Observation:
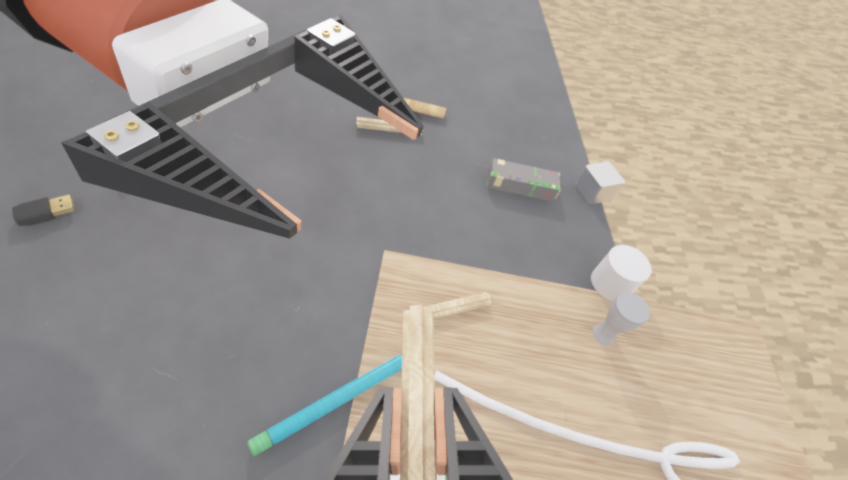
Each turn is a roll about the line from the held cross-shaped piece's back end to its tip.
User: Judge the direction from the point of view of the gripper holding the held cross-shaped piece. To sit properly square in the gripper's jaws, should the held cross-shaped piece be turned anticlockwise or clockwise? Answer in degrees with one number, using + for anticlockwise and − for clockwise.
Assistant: -10
